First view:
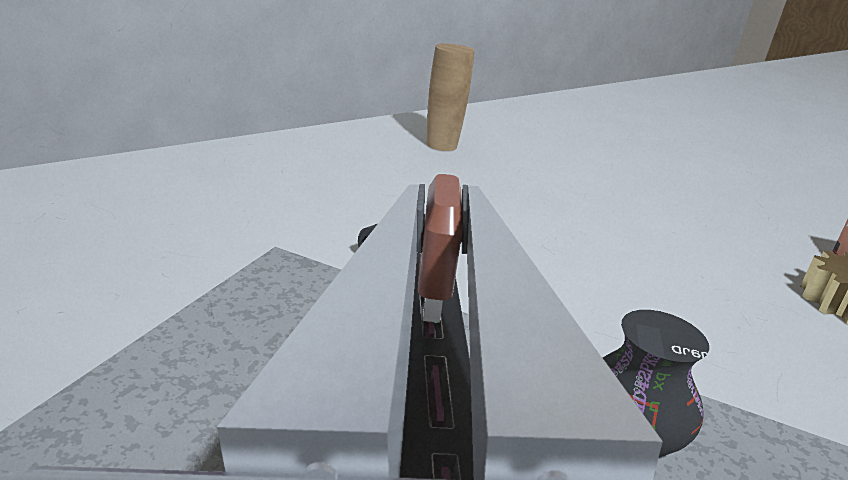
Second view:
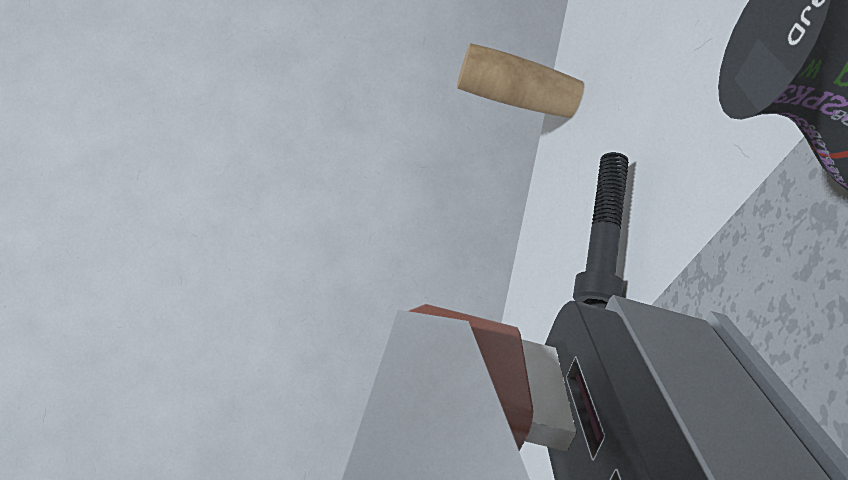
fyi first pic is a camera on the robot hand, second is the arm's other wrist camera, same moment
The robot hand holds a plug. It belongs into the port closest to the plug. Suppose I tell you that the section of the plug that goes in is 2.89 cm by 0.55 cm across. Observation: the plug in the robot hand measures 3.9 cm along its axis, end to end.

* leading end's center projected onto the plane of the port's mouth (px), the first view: (430, 309)
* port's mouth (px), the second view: (583, 403)
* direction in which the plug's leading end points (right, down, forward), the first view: [-0.11, 0.87, 0.48]
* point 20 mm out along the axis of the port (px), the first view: (438, 259)
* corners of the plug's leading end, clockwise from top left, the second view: (556, 347), (577, 433), (567, 452), (548, 365)
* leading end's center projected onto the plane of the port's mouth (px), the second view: (582, 401)
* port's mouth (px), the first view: (430, 310)
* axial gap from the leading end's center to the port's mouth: 5.0 mm
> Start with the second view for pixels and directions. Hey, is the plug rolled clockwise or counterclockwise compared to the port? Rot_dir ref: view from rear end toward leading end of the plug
clockwise
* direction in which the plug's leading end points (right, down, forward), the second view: [0.96, 0.25, 0.09]
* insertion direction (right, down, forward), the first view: [-0.12, 0.87, 0.47]
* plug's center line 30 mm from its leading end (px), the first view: (443, 216)
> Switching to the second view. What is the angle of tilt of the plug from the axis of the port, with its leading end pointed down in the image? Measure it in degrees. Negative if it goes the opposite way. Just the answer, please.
-1
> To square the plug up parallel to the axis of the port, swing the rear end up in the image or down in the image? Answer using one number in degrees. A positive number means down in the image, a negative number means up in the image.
-1
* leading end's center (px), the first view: (432, 296)
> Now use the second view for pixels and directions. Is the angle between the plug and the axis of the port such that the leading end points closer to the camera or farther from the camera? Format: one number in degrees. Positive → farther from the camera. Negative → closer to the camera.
0
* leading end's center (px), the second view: (561, 395)
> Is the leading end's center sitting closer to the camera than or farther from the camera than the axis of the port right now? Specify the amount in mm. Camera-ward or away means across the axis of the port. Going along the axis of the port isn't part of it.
farther, 0.8 mm
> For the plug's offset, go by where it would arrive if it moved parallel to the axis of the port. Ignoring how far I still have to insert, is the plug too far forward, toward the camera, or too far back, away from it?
It's too far back.
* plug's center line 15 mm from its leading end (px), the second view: (497, 379)
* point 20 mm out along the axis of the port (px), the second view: (498, 381)
